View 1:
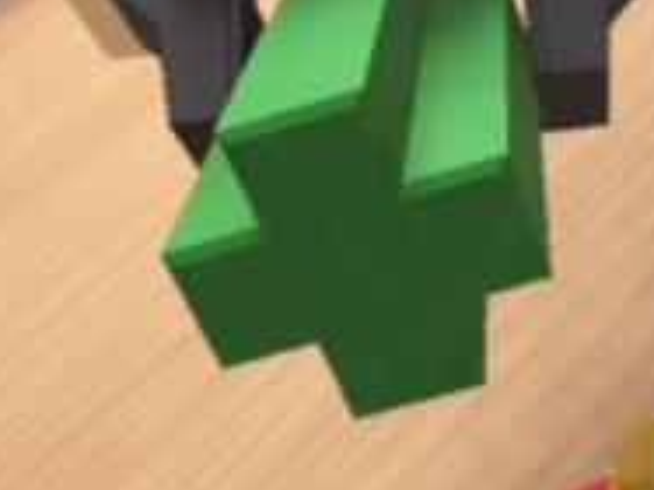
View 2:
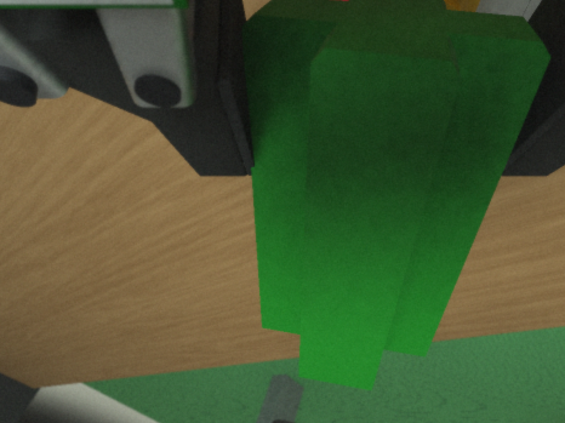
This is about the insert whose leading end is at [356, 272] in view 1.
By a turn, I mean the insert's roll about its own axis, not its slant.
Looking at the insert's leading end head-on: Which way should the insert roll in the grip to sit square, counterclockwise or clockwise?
clockwise

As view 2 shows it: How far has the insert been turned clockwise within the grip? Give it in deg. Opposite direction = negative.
10.9

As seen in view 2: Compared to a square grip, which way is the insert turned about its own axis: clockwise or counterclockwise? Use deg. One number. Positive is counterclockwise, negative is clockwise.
-10.9
